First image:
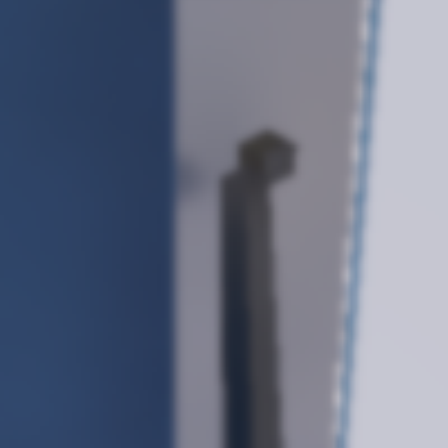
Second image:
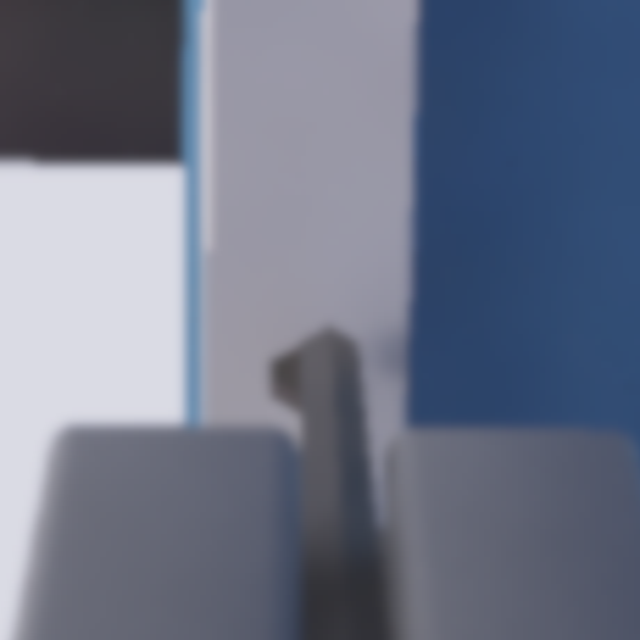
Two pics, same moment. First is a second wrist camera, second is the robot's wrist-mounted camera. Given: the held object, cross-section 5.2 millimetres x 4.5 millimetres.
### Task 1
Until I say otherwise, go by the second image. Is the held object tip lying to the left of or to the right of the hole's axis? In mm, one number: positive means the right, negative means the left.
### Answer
2.0
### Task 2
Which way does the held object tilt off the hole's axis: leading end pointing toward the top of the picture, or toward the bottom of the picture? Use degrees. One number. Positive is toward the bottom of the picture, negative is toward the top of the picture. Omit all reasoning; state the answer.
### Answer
0
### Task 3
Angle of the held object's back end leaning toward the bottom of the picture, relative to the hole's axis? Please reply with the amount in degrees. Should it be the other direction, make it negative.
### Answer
0
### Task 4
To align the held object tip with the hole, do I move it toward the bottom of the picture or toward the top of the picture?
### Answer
Down
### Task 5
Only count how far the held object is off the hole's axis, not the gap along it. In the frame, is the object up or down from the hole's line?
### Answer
It's up from the line in the frame.
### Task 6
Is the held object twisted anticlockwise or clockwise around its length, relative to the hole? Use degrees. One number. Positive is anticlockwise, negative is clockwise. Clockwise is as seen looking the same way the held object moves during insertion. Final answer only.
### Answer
0
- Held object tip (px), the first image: (244, 188)
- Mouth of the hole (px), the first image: (267, 159)
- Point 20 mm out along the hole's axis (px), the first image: (271, 281)
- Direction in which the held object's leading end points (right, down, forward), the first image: [0.01, -0.68, 0.73]
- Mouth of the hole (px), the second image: (303, 379)
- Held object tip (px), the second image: (329, 357)
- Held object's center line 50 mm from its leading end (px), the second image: (339, 542)
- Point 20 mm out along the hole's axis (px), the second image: (305, 442)
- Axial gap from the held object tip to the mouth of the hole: 1.4 mm
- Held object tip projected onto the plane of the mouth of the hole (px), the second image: (328, 353)
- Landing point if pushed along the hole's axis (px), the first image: (244, 180)
